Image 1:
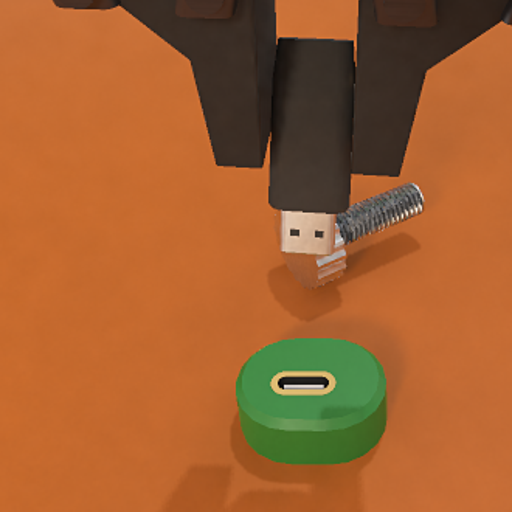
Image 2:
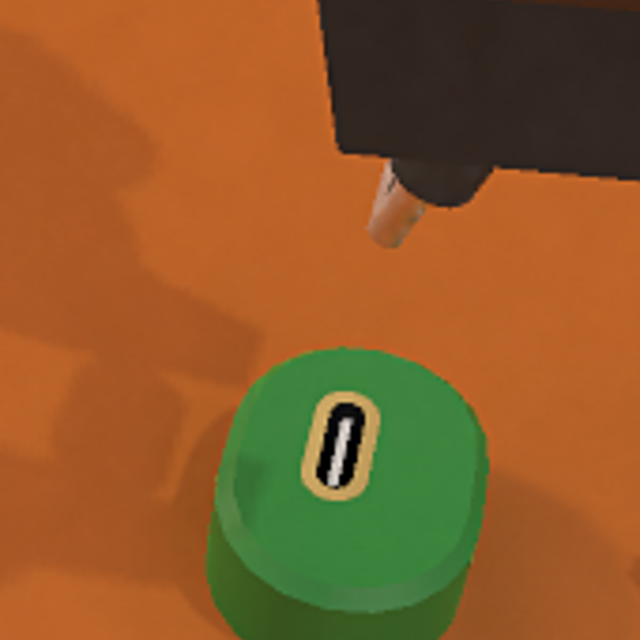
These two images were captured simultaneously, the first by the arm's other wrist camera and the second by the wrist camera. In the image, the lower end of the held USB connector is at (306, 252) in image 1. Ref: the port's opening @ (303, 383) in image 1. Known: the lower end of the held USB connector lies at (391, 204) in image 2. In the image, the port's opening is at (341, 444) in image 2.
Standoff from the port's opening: 26.8 mm
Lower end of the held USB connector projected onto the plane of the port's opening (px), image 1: (318, 383)
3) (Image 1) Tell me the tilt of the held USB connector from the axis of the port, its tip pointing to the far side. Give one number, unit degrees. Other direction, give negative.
-16
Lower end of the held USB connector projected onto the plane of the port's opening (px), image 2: (335, 470)
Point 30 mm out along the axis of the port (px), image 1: (288, 234)
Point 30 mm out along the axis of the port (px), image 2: (405, 144)
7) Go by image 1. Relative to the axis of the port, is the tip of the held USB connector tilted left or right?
Left
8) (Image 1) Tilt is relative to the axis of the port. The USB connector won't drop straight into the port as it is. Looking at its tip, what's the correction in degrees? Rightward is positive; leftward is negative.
+7°
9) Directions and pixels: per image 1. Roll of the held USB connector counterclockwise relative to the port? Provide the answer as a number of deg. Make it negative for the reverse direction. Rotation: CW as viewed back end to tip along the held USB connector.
-1
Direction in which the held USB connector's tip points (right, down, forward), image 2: [-0.46, 0.66, 0.59]
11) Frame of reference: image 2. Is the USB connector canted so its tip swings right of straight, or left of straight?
Left
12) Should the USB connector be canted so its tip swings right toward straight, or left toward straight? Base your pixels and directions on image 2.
Right
